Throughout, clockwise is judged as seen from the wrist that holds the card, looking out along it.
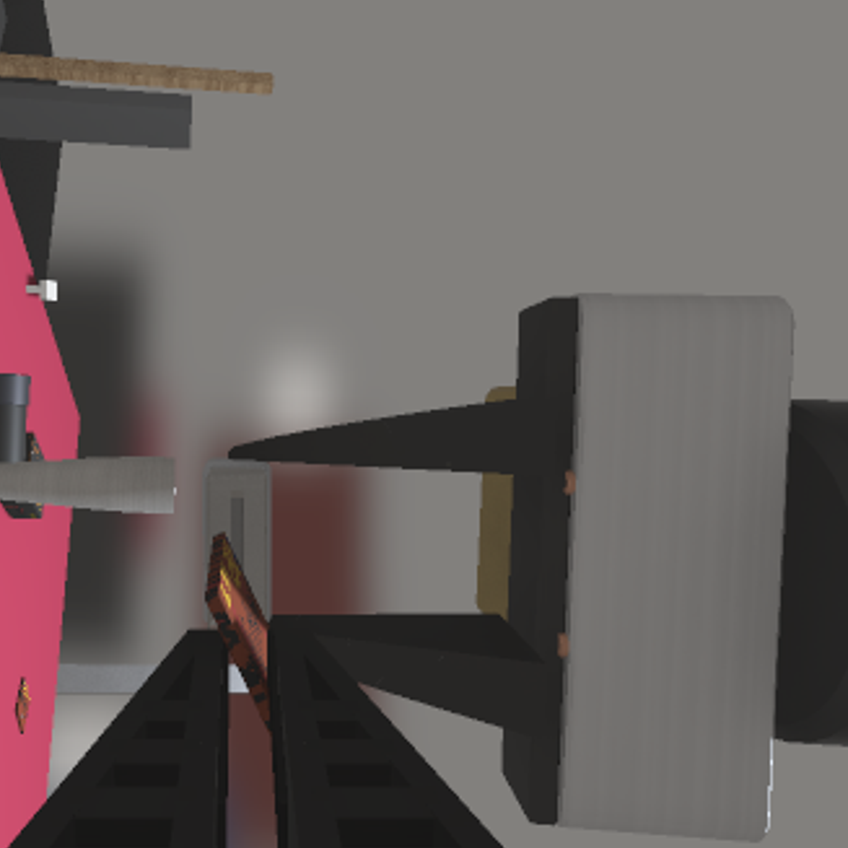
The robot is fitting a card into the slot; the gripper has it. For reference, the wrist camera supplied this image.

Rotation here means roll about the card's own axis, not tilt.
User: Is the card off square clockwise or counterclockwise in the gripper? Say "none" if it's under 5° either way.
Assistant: Counterclockwise
